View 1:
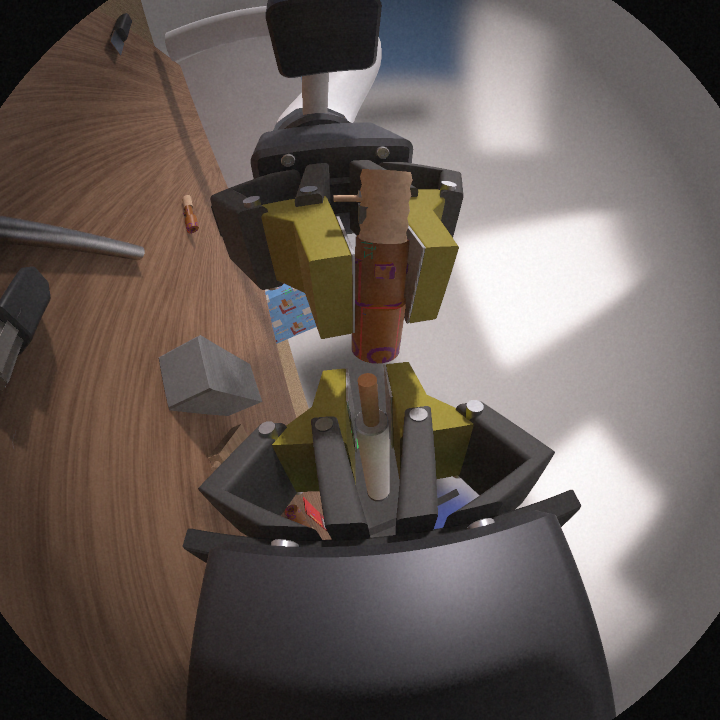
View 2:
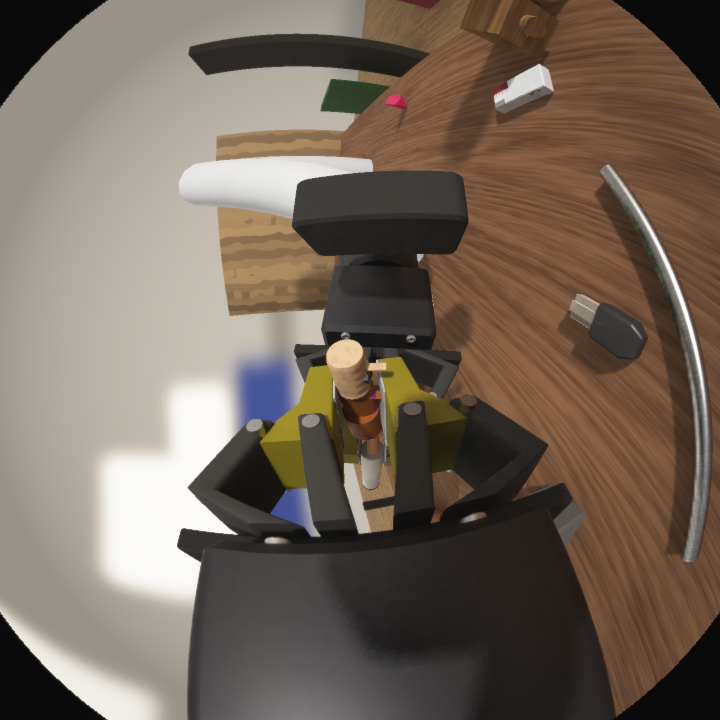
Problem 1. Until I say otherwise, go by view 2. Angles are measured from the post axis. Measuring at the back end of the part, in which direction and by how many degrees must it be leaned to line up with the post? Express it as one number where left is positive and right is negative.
-6.9°
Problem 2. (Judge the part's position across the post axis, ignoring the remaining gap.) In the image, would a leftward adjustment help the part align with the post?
No
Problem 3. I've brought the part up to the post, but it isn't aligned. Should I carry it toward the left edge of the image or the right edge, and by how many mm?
The right edge, 3.2 mm
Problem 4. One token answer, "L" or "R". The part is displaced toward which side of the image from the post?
L
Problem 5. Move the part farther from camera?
Yes
